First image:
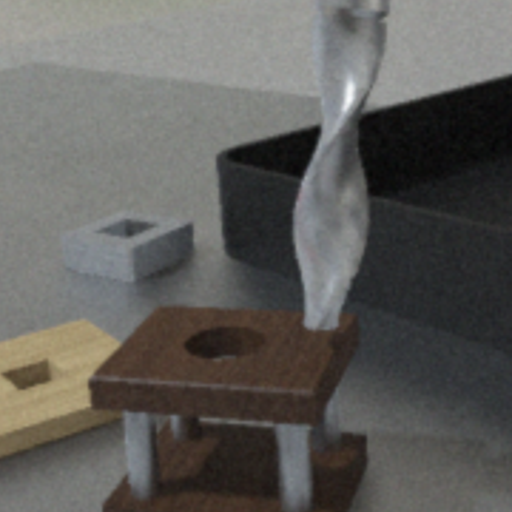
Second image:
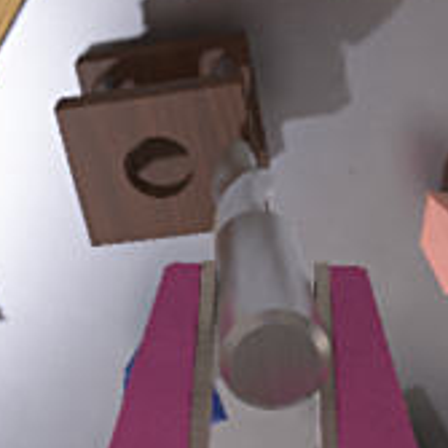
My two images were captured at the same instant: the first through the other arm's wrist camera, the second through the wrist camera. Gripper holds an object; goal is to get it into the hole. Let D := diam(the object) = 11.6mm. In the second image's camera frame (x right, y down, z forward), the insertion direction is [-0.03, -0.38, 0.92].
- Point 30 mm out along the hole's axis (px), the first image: (209, 161)
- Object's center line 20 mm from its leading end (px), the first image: (333, 195)
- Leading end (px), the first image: (321, 323)
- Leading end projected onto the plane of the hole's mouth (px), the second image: (243, 157)
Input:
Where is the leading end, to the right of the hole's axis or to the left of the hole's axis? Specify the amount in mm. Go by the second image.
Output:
Right, 15 mm
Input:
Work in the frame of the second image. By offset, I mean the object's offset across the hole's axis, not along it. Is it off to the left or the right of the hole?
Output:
right
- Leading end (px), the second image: (242, 167)
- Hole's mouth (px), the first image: (225, 342)
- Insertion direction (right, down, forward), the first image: [0.09, 0.98, 0.18]
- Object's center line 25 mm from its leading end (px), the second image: (248, 204)
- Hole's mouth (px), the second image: (158, 167)
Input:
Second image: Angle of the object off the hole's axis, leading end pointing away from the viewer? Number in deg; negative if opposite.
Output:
+15
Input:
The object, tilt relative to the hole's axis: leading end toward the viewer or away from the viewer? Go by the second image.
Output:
Away
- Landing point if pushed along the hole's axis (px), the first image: (323, 348)
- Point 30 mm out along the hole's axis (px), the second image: (139, 253)
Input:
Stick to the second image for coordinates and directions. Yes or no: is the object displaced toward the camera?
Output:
Yes
